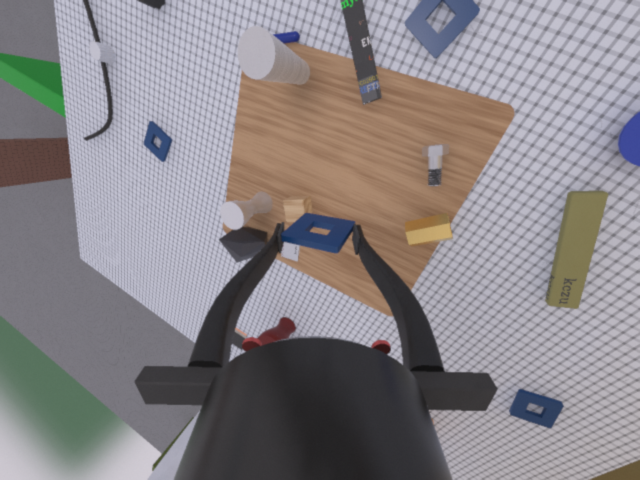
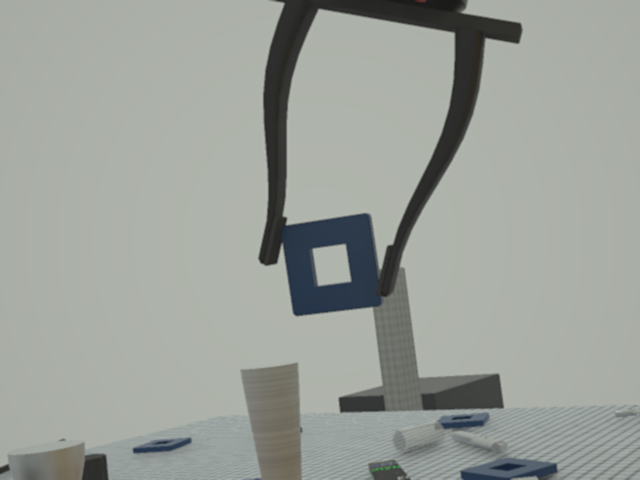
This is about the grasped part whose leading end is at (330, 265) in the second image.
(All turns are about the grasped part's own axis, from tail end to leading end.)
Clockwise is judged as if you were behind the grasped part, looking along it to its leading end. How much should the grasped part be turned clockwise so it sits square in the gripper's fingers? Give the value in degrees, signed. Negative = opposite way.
-22

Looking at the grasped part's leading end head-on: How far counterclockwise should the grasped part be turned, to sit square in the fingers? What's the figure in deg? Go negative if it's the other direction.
-22

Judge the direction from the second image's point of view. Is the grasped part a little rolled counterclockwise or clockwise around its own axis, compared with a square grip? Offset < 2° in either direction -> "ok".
Counterclockwise

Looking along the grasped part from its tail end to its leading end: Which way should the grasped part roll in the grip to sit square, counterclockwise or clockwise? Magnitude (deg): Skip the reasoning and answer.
22° counterclockwise

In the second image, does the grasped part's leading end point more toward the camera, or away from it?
Toward
